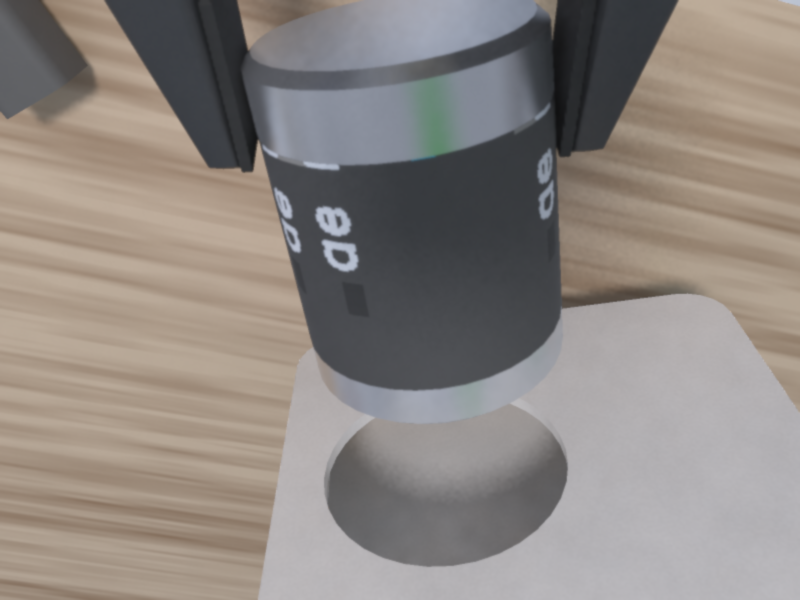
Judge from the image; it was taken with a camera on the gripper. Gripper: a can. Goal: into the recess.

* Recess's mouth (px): [443, 463]
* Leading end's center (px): [439, 347]
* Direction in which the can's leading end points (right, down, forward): [0.14, 0.83, 0.54]
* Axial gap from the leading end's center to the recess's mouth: 32.5 mm
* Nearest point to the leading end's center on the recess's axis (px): [424, 349]
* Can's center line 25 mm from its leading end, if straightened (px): [422, 238]
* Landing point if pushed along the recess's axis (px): [456, 462]
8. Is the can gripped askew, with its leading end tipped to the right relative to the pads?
Yes
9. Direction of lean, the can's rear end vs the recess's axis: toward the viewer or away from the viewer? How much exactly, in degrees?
0 degrees
